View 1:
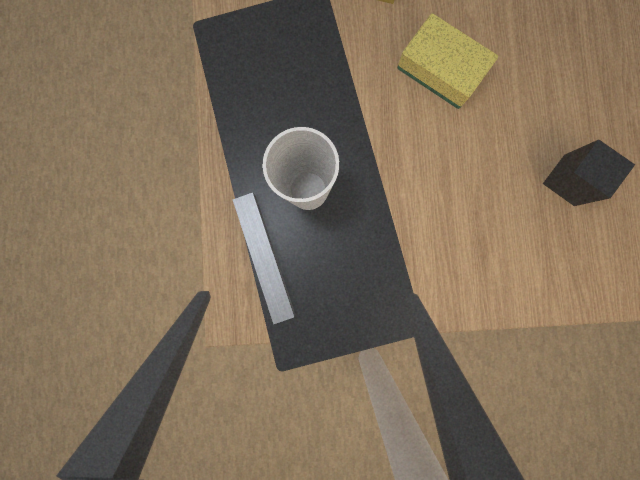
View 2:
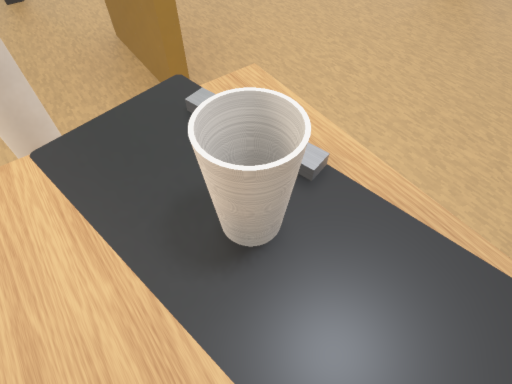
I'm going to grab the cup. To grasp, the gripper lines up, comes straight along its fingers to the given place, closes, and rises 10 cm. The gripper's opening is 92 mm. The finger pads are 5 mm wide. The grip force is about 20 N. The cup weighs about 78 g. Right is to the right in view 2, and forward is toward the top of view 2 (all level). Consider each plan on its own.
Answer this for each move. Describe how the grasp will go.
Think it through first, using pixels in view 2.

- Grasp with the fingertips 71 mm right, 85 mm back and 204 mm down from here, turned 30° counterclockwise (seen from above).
Open fingertips: (211, 220) and (271, 139)
Their height above the table: 60 mm
Way in: clear.
The fingers overlap it by 53 mm from their tips.
Width at the pads: 66 mm
Once gripped, the pads press on it about 15° from head-on.
Weight: about 78 g
Center of mass: (250, 181)
The pads can hold that.
Answer: It's held firmly, and lifts cleanly.

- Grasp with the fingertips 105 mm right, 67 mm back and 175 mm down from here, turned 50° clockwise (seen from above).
Open fingertips: (231, 118) and (354, 144)
Their height above the table: 88 mm
Way in: a finger hits the cup at (231, 118).
Answer: A finger hits the cup on the way in.

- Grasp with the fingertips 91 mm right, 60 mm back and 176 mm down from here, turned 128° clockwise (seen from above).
Open fingertips: (265, 172) and (274, 88)
Their height above the table: 88 mm
Way in: a finger hits the cup at (303, 148).
Answer: A finger hits the cup on the way in.
